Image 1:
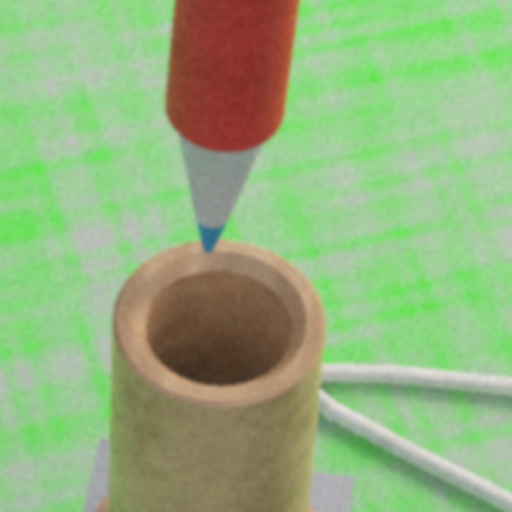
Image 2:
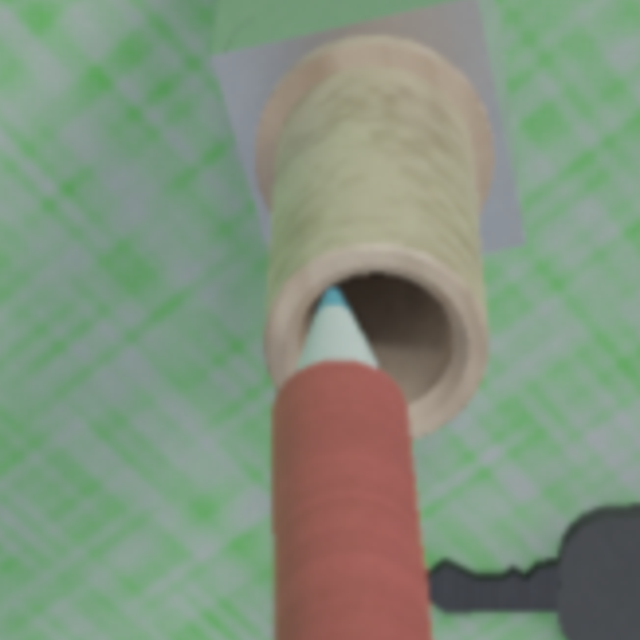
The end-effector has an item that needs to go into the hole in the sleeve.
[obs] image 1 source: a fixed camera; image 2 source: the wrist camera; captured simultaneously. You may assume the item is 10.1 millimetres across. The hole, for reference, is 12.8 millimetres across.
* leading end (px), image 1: [208, 248]
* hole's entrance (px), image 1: [219, 319]
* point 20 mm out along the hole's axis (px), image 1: [228, 168]
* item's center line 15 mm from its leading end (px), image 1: [221, 137]
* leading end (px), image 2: [331, 293]
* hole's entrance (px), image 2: [376, 350]
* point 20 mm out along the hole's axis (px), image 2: [377, 486]
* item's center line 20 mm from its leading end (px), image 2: [340, 427]
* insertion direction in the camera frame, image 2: [-0.02, -0.68, 0.73]
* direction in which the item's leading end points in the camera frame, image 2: [-0.06, -0.68, 0.73]
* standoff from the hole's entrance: 1.4 mm
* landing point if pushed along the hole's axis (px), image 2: [332, 285]
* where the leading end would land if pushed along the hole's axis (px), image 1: [207, 258]
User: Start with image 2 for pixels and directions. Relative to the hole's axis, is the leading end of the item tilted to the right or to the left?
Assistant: left
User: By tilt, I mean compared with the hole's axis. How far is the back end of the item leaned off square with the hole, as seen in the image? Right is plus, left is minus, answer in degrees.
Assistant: 2.3°
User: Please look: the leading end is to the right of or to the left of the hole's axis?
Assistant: left
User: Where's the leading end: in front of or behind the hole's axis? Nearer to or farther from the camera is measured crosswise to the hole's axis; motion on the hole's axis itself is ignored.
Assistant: in front
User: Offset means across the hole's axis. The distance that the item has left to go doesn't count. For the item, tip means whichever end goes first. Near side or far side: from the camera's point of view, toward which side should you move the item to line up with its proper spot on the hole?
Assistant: Far side
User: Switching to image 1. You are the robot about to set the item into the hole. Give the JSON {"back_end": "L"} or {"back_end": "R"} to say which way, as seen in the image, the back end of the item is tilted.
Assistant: {"back_end": "R"}
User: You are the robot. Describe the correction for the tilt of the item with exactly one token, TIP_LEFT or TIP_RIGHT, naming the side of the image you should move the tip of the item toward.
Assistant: TIP_RIGHT
